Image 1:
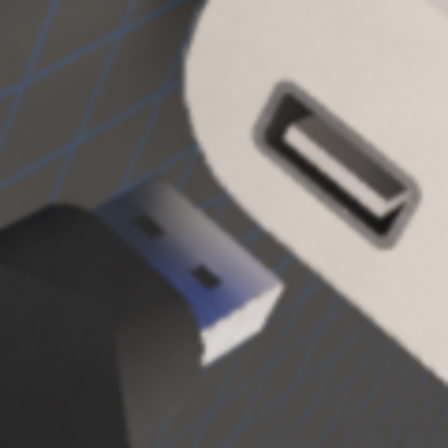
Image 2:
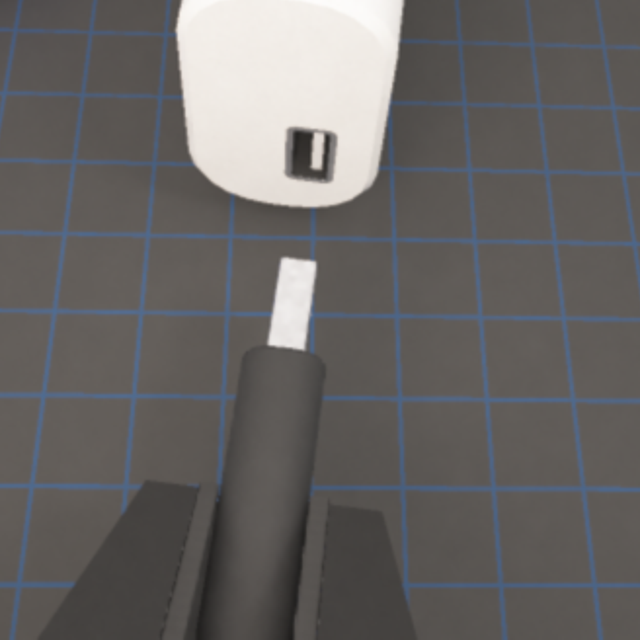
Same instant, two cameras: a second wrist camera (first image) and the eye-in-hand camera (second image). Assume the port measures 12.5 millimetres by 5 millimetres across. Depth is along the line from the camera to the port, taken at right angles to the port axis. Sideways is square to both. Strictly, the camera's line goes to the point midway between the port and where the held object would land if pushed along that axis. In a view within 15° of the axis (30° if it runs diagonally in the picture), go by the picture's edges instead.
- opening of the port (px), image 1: (334, 164)
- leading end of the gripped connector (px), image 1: (208, 250)
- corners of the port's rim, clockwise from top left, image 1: (286, 89), (412, 190), (384, 241), (260, 138)
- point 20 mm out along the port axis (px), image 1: (194, 242)
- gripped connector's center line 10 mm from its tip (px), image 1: (128, 296)
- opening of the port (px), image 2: (310, 155)
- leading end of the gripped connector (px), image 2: (297, 278)
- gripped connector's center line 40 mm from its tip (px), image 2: (248, 613)
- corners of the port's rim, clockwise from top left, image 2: (293, 129), (331, 134), (326, 180), (291, 175)
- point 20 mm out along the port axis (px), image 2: (290, 290)
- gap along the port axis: 19 mm
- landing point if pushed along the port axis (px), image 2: (316, 153)
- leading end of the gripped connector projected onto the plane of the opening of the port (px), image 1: (337, 177)
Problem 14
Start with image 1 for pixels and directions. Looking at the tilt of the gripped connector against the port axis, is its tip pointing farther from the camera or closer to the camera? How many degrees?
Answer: 0°
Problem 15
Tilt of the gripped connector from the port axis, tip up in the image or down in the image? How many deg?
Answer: 0°
